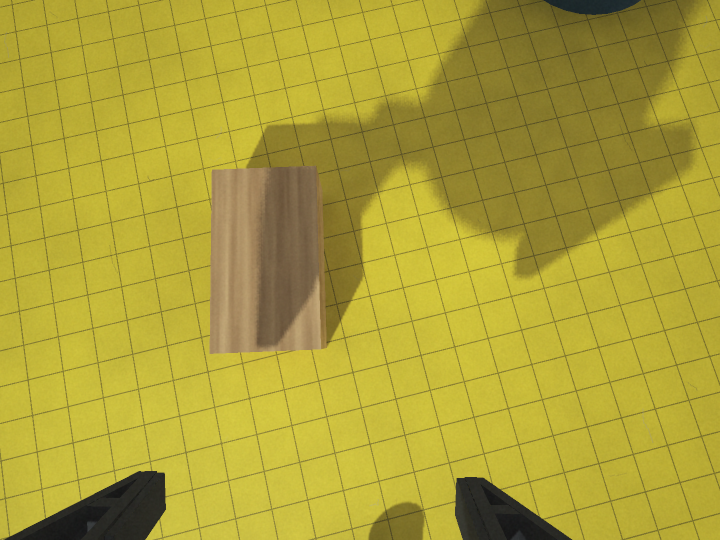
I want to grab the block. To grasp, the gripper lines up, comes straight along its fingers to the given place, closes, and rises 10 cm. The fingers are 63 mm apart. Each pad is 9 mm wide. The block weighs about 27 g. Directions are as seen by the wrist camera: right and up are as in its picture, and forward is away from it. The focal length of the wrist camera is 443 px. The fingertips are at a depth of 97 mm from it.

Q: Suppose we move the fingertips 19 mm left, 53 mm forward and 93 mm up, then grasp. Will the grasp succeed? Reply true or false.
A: false
